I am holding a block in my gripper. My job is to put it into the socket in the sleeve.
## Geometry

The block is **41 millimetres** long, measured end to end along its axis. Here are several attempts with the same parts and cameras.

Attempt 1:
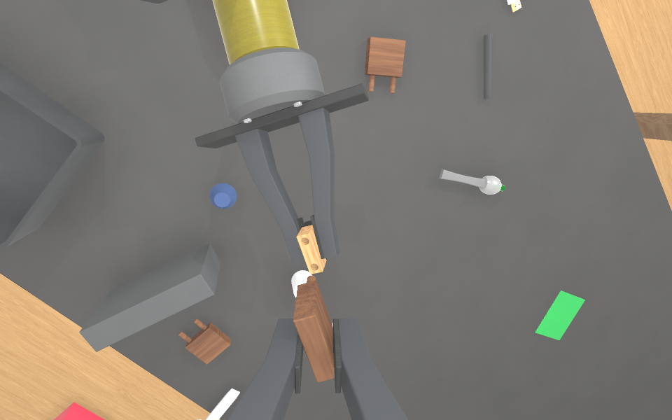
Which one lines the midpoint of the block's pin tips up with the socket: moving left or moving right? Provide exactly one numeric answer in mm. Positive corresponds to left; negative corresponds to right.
+12
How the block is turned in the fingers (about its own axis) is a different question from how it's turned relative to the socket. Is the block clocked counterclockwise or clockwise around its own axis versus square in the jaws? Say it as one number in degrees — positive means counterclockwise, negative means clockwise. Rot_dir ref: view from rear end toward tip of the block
+18
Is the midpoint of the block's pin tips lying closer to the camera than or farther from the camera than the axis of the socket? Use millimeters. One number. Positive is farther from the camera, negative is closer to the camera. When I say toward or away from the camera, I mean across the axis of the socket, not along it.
-9
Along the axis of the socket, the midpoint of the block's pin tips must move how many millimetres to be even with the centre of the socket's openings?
50 mm

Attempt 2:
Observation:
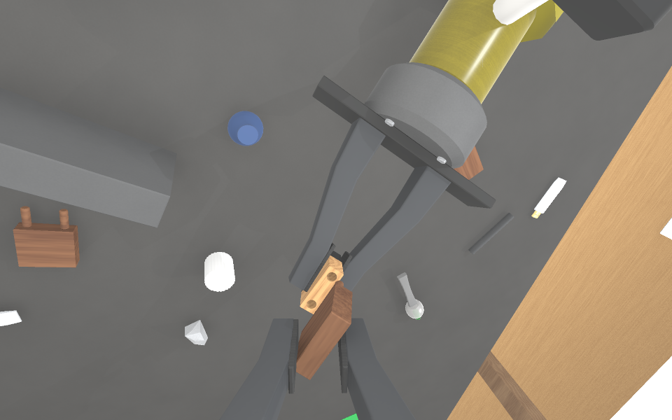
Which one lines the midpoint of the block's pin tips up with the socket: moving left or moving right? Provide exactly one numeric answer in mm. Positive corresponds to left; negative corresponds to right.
+4
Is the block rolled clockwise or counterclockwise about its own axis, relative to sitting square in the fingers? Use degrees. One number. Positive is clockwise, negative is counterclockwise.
+31
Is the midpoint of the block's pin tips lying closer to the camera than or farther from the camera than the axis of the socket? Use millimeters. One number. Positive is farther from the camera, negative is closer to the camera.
+1
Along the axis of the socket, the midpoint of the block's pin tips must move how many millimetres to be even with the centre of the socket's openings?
7 mm

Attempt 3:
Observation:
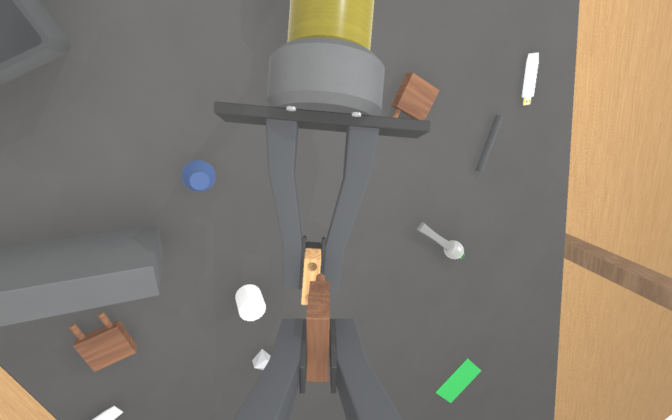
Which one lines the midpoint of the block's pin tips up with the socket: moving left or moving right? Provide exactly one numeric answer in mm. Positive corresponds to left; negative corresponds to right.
+5
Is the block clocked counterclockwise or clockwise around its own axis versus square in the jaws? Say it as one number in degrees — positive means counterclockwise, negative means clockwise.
0
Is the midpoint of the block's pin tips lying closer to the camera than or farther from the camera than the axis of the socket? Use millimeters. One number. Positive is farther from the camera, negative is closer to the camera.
-3
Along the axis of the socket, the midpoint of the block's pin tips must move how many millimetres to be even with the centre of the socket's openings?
16 mm

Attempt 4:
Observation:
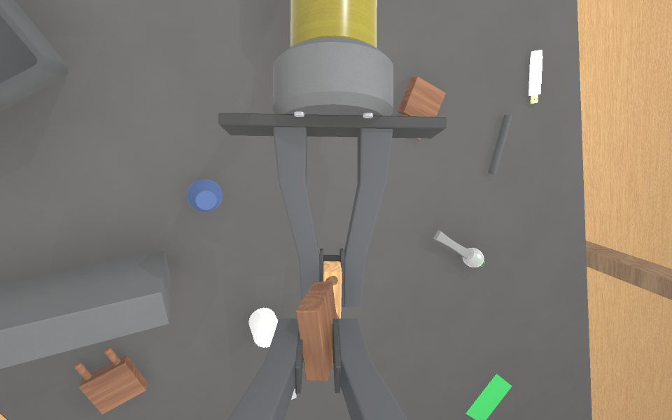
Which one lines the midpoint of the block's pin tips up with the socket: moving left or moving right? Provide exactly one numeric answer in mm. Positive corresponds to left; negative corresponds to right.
0
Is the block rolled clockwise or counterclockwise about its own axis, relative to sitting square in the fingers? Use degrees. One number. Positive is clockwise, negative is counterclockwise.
-8
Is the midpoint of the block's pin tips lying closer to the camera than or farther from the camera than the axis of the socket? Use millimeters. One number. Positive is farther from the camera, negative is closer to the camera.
0
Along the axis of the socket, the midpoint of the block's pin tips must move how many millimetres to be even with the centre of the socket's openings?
1 mm

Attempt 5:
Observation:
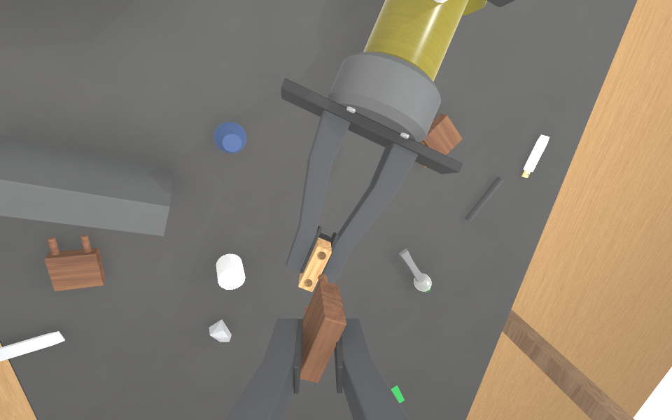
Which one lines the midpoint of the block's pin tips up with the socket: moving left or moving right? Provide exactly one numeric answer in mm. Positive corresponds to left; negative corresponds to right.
+1
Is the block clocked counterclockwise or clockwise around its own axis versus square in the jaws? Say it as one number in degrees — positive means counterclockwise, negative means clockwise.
-21
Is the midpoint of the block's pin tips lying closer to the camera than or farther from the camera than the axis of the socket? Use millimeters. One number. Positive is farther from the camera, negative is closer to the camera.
-2
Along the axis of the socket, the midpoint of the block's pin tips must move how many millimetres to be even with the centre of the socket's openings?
29 mm

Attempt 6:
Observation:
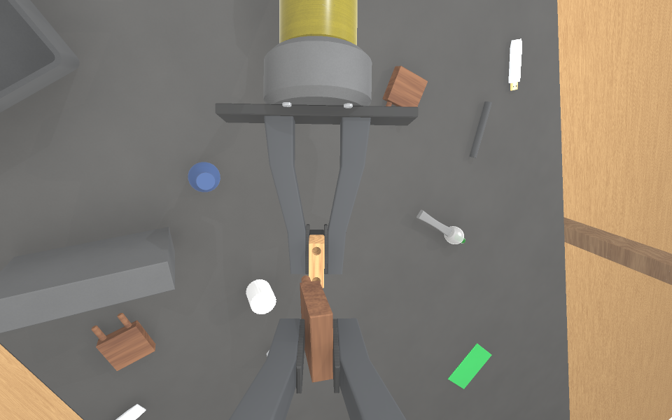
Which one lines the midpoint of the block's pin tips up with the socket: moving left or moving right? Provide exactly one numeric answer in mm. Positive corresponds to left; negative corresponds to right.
-5
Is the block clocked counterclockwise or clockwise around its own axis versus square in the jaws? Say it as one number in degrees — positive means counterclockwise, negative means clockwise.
+2
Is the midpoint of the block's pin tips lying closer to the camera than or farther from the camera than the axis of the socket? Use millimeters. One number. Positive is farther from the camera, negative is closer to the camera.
+2
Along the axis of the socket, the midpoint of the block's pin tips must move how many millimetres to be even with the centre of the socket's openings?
30 mm

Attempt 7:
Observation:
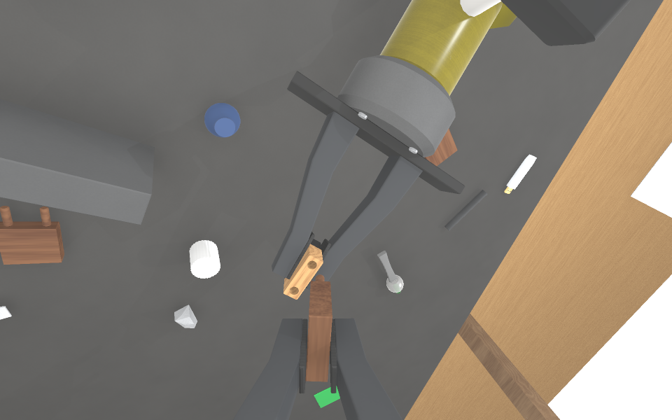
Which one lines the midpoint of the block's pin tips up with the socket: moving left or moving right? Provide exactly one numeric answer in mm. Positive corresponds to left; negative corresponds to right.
+8
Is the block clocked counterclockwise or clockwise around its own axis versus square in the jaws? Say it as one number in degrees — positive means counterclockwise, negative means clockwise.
-3
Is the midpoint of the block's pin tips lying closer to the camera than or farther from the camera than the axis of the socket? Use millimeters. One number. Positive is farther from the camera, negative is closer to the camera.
-2
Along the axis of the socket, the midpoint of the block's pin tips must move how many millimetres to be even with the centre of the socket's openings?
20 mm
